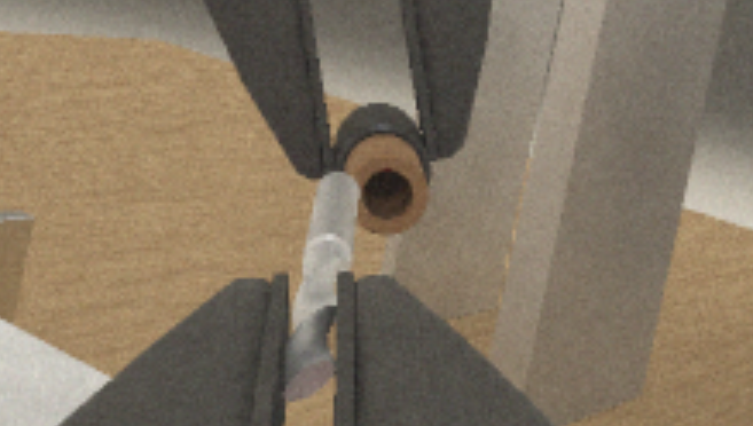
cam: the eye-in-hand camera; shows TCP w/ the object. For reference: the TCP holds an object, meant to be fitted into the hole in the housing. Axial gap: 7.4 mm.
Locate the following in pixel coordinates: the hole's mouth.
x=387, y=195
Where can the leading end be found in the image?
x=338, y=191
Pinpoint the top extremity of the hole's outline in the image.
x=387, y=170
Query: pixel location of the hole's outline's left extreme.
x=362, y=195
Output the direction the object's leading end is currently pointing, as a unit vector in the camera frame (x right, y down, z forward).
[-0.01, -0.13, 0.99]
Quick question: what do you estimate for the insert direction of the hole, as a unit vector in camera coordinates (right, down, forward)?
[-0.07, -0.04, 1.00]
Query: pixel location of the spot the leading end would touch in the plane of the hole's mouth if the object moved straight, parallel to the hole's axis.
x=337, y=179
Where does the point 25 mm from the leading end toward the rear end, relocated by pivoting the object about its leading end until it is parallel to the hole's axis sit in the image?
x=339, y=237
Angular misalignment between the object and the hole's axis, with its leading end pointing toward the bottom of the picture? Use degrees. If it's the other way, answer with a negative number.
-5
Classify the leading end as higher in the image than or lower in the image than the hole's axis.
higher
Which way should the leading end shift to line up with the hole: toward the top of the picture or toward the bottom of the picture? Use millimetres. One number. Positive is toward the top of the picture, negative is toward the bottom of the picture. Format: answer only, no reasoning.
-2.2
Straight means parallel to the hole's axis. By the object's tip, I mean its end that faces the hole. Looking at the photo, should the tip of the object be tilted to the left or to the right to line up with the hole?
To the left.
